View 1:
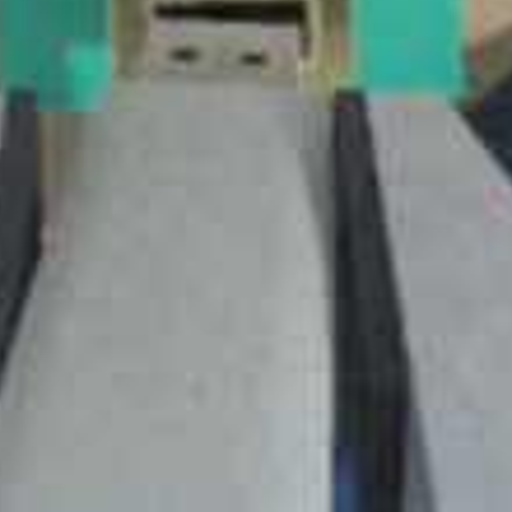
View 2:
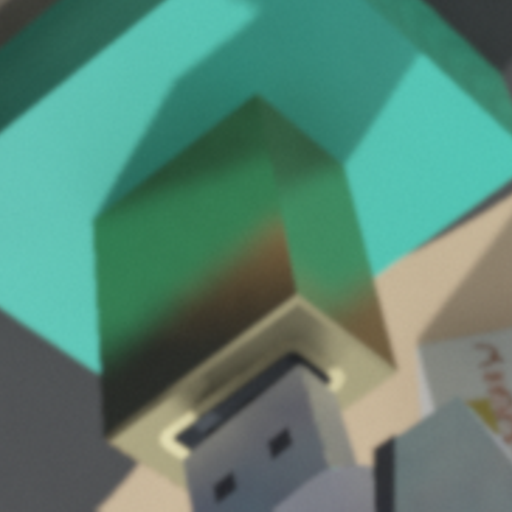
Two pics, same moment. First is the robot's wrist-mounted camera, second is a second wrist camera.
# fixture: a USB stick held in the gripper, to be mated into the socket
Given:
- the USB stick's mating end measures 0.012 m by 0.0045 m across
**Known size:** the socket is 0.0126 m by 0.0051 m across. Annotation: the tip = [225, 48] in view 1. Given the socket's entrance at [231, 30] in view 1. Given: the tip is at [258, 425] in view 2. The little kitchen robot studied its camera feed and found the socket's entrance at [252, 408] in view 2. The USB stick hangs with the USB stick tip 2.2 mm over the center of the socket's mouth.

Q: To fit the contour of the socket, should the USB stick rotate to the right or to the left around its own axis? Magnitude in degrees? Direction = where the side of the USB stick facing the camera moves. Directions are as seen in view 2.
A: 2° left
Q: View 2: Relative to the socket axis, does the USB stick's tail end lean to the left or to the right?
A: Right
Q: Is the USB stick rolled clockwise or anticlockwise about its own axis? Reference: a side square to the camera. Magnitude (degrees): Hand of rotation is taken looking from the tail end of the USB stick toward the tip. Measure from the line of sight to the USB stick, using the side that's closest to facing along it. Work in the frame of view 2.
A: 29° anticlockwise
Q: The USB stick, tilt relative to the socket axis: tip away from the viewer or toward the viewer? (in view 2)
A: Away
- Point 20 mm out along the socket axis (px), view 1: [240, 160]
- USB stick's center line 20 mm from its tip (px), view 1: [200, 196]
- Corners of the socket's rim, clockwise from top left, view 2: [169, 437], [292, 347], [335, 379], [213, 467]
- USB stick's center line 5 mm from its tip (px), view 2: [270, 473]
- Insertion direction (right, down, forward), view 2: [-0.16, -0.48, 0.86]
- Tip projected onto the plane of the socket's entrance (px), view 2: [254, 402]
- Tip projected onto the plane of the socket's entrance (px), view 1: [224, 35]
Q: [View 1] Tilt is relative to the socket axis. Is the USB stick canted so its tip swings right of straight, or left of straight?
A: Right
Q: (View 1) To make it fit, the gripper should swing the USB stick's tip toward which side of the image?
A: Left
